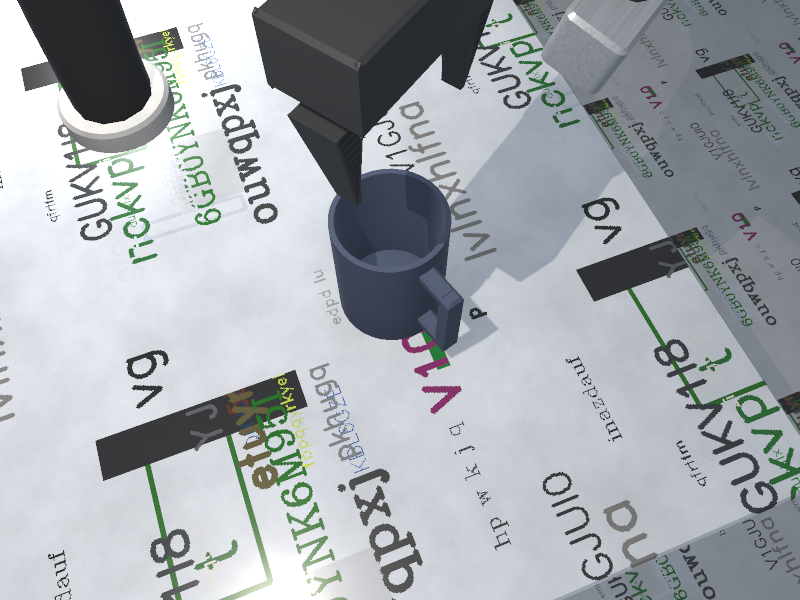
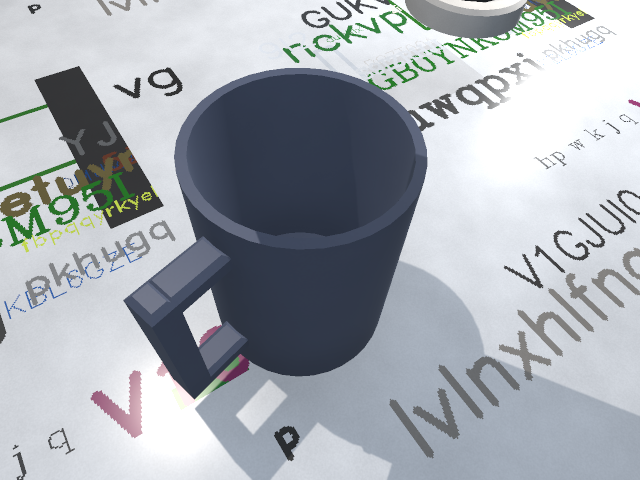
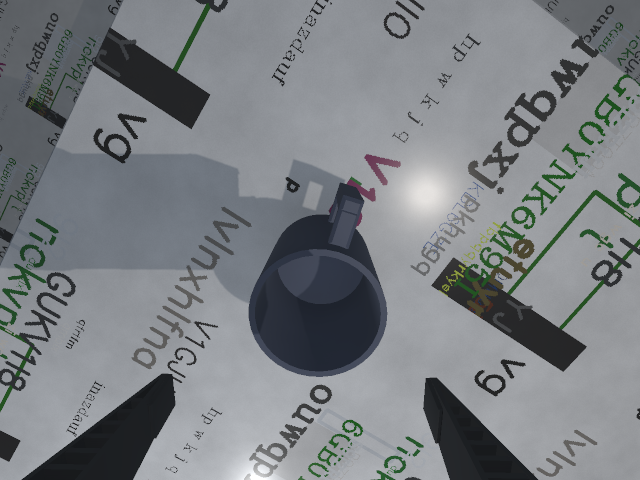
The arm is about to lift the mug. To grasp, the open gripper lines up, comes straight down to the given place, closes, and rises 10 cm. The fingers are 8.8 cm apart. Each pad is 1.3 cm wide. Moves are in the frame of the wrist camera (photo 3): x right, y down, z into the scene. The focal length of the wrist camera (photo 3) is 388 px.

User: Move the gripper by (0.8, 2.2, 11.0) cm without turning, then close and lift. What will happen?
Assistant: It slips out as the fingers close.

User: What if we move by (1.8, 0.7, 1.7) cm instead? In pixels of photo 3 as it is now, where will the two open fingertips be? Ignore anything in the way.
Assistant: (235, 389) and (457, 392)

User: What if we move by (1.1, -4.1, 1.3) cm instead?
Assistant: (214, 269) and (442, 271)
